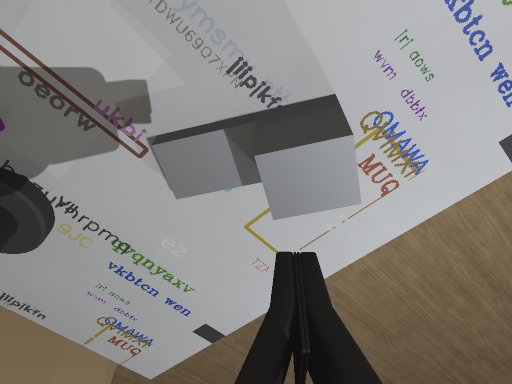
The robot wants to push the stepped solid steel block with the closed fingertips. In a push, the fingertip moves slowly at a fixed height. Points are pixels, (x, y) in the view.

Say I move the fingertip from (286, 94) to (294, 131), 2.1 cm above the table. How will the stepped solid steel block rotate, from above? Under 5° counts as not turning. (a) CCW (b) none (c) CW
c
